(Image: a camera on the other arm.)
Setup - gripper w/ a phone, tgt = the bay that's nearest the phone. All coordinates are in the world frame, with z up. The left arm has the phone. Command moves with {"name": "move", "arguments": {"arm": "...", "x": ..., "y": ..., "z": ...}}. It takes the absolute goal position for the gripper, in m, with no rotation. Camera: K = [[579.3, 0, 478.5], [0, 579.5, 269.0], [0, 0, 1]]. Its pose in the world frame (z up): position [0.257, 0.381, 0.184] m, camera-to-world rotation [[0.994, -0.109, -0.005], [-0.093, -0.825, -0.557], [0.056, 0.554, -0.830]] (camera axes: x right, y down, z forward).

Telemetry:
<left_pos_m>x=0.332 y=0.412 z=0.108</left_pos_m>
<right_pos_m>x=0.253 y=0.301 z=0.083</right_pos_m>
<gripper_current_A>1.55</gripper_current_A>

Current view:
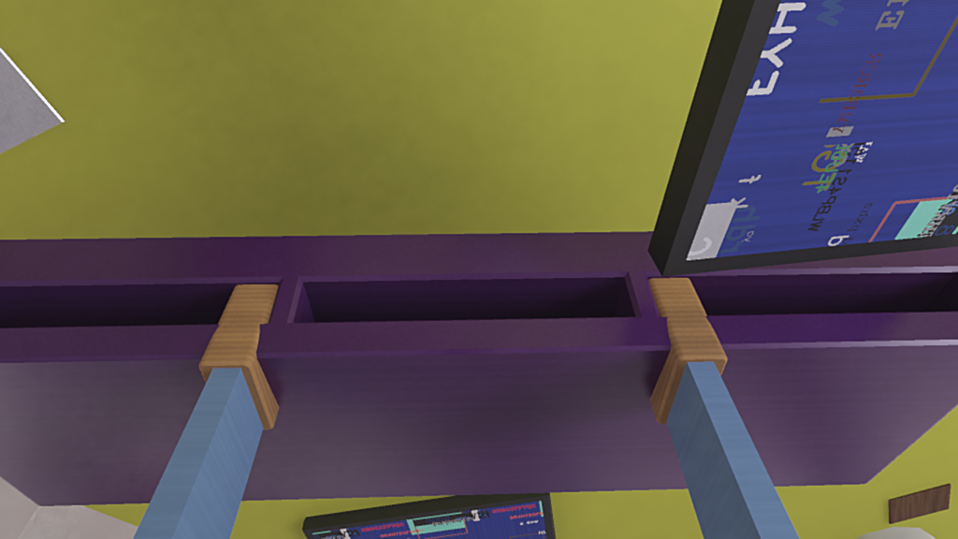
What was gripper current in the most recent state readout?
1.55 A
